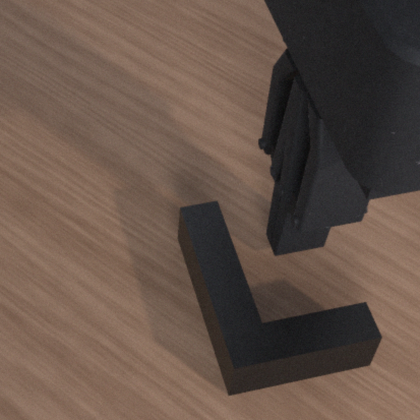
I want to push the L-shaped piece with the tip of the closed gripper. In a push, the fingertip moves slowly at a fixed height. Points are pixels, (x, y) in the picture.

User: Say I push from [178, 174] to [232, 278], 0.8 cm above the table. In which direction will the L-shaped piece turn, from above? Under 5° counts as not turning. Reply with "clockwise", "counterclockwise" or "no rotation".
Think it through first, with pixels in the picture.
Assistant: In the picture, it goes mostly down.
The center of mass is at [255, 311]. Projected to the push's height, it's at [254, 316].
The push's line passes through the center of mass.
Pushing down, through the center of mass, slides it with almost no turn.
Answer: no rotation
